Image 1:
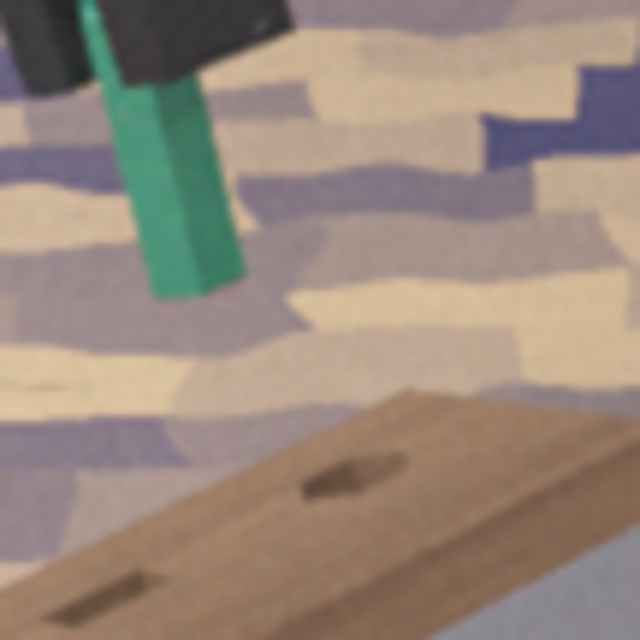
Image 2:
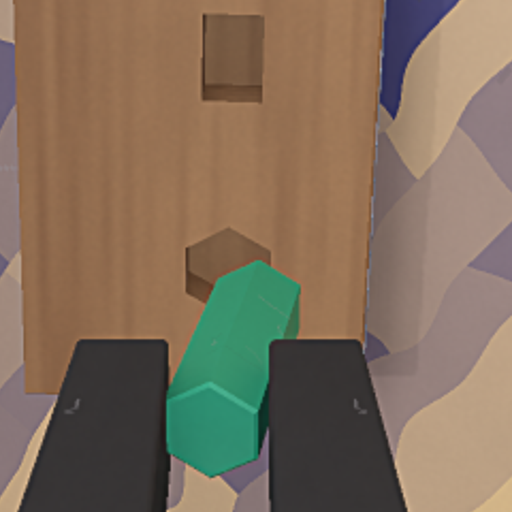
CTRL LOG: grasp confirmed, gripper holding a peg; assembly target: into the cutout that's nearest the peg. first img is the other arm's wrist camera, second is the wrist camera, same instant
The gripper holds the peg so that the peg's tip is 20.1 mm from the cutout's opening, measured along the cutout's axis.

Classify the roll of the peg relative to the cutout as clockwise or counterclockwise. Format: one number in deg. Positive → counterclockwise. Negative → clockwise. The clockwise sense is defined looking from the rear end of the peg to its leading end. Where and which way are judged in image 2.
1
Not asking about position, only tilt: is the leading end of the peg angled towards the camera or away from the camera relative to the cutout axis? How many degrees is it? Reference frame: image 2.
towards, 1°
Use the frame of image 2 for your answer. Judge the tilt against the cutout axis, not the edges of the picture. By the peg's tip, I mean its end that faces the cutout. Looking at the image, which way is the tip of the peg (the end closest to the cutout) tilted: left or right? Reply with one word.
right
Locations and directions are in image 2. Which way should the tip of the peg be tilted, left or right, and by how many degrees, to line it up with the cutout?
Left, 8 degrees
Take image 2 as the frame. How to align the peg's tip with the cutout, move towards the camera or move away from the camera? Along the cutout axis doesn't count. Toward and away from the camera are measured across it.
away
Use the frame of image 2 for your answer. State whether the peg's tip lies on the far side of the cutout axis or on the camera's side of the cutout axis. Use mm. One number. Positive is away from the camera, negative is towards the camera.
-6.5
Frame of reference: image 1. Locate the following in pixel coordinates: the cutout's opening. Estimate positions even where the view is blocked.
(354, 475)
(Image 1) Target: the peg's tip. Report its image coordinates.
(199, 280)
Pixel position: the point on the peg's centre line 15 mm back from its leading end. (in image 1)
(158, 112)
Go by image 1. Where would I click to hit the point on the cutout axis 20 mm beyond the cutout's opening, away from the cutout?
(284, 254)
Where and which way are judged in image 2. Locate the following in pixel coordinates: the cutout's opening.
(227, 272)
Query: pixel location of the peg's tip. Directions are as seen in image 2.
(259, 301)
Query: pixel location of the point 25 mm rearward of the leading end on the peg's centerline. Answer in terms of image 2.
(209, 432)
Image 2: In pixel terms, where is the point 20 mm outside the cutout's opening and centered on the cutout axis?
(219, 357)
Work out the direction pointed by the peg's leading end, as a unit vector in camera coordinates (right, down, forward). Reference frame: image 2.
[0.17, -0.37, 0.91]
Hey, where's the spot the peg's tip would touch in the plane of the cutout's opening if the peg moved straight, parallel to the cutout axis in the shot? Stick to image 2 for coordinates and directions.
(264, 220)
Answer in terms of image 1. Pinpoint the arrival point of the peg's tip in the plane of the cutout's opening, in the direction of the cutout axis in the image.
(270, 501)
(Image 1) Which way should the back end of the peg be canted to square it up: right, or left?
It should be canted left.
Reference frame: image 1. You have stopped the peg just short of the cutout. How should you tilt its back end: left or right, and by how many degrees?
Left, 4°
